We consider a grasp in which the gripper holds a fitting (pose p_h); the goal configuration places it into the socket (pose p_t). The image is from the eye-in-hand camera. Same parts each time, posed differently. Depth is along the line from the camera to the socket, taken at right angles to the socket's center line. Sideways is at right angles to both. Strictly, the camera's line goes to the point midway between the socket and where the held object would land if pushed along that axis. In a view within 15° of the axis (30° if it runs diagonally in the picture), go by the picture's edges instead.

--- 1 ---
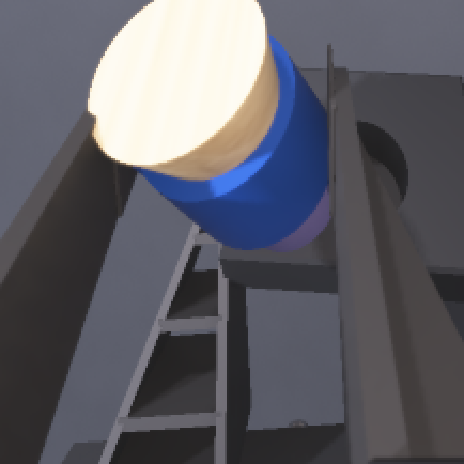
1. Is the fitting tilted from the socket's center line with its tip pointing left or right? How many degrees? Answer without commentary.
20° right
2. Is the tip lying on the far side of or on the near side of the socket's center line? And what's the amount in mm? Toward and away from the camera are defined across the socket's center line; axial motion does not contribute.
9.6 mm to the near side
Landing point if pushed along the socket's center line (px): (291, 214)

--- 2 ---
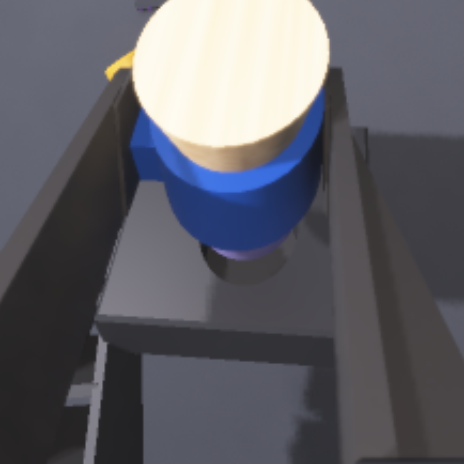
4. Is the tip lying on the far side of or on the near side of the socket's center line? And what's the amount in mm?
3.5 mm to the near side
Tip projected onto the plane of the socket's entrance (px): (253, 244)

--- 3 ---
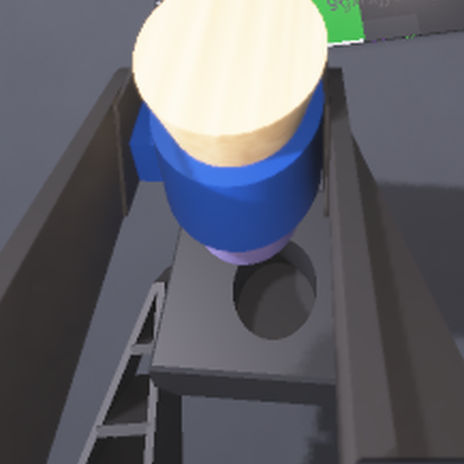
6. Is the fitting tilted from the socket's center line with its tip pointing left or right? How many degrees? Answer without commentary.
0°
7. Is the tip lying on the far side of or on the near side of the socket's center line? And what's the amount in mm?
6.4 mm to the near side
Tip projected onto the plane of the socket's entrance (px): (261, 320)

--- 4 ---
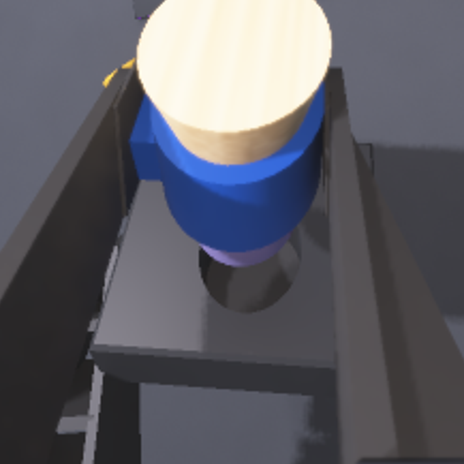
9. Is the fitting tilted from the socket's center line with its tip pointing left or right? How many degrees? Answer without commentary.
1° left
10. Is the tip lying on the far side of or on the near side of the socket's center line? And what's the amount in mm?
0.1 mm to the near side
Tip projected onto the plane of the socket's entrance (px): (250, 249)

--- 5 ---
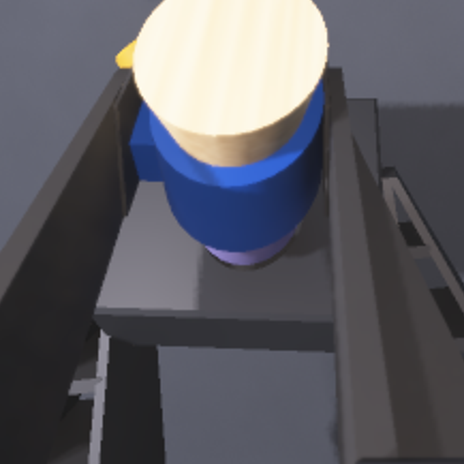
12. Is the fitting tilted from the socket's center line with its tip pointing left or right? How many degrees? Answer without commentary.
5° left
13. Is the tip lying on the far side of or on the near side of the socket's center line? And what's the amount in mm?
2.4 mm to the near side
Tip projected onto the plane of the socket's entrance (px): (253, 220)

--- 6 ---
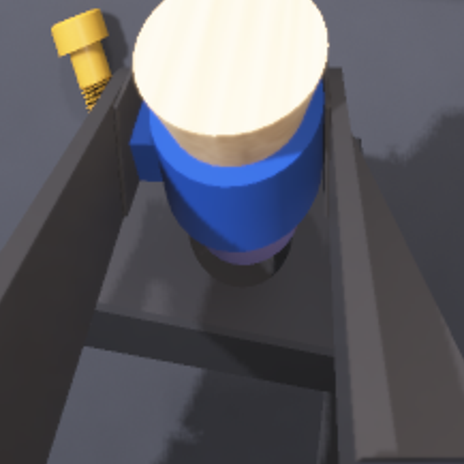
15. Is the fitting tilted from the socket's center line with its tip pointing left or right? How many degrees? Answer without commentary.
15° right
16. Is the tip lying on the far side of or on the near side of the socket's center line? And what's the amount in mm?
0.3 mm to the near side
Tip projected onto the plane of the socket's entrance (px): (240, 222)

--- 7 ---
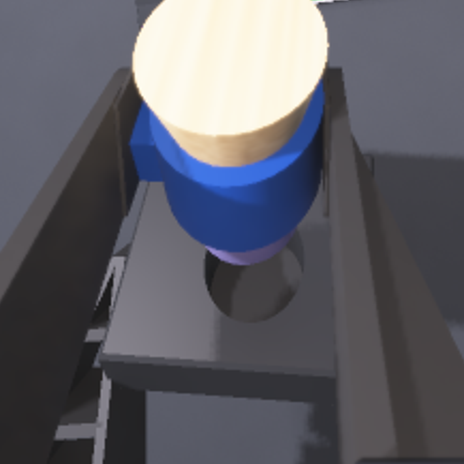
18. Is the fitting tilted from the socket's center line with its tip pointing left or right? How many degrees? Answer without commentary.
0°
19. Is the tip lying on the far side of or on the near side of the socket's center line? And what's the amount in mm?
0.0 mm
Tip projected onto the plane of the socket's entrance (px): (254, 259)

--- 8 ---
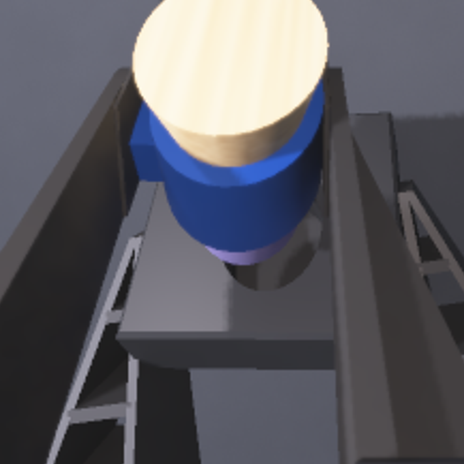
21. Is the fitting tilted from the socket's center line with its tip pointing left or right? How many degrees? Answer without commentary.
9° left
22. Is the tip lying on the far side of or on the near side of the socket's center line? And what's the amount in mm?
0.3 mm to the near side
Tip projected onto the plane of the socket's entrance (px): (262, 234)
